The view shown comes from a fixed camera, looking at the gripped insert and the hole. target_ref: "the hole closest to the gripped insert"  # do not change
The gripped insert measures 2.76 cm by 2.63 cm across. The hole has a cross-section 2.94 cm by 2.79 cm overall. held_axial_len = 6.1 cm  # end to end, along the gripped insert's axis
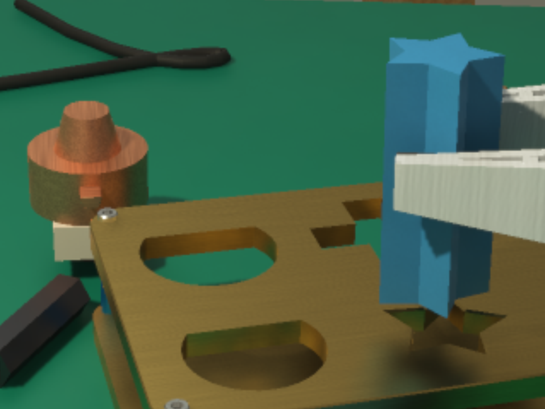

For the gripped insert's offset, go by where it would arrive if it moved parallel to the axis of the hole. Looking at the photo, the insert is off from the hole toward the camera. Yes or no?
Yes

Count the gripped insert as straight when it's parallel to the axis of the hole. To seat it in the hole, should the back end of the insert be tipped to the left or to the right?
right

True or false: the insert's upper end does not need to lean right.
false

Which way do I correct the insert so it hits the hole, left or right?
right

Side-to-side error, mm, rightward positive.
-5 mm

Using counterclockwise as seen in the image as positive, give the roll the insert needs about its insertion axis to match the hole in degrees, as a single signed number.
22
